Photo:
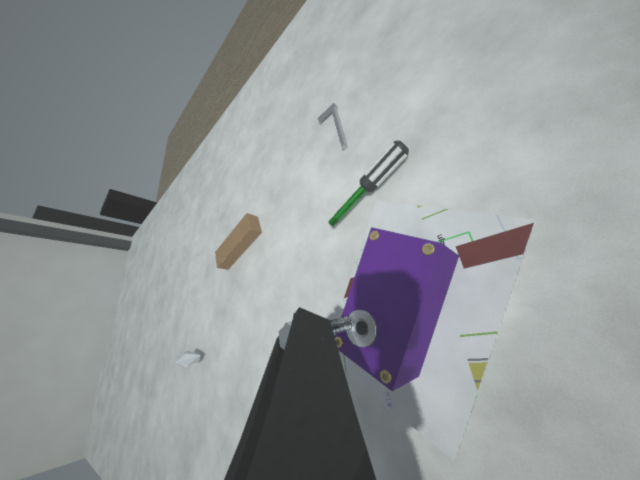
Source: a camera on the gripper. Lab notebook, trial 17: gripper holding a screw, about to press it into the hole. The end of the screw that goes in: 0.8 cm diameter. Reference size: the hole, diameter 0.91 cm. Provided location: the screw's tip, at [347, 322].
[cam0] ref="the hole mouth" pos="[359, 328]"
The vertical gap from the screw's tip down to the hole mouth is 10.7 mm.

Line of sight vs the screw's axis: 38 deg
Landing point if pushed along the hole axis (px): [357, 322]
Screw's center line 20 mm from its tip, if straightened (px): [326, 324]

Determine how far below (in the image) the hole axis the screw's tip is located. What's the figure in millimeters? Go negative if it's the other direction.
-3.6

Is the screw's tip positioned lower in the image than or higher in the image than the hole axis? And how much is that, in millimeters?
3.6 mm higher

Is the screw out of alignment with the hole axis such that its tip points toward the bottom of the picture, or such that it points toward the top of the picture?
Up

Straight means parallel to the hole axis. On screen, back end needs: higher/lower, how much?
Higher, 6°
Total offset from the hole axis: 3.9 mm
